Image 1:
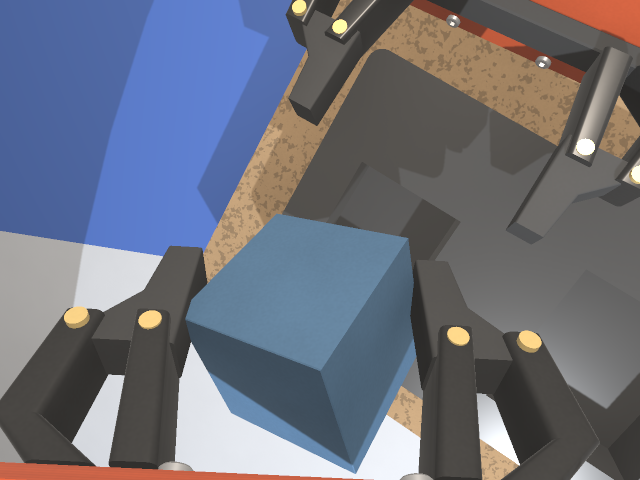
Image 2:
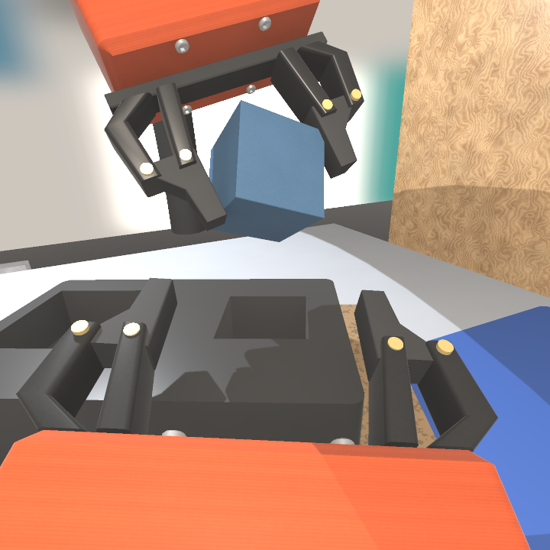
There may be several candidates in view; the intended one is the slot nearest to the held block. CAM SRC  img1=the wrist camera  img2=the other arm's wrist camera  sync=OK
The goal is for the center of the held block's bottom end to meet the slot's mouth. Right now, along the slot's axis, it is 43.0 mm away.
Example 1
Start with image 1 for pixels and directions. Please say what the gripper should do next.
Tilt the held block's back end 18° right and 29° toward the top of the picture, pivoting on its leading end. Roll it 30° clockwise, as seen from its back end. Move the held block 2.1 mm right and 4.1 mm toward the top of the picture. Then slide it straight in.
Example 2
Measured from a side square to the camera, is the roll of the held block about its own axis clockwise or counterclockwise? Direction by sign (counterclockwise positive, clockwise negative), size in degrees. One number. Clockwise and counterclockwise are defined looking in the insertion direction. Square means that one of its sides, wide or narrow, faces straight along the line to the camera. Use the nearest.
34
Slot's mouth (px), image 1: (380, 238)
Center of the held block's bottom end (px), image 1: (350, 279)
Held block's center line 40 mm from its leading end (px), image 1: (268, 394)
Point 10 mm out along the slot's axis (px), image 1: (376, 244)
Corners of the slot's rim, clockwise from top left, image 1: (361, 161), (460, 221), (398, 313), (307, 254)
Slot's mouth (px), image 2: (264, 315)
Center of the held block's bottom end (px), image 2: (261, 223)
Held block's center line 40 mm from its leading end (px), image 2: (264, 141)
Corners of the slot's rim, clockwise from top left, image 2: (229, 296), (306, 296), (309, 339), (213, 338)
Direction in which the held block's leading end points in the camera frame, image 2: [-0.03, 0.98, -0.21]
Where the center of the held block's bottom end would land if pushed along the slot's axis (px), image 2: (265, 310)
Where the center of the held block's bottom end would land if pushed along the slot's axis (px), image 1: (374, 249)
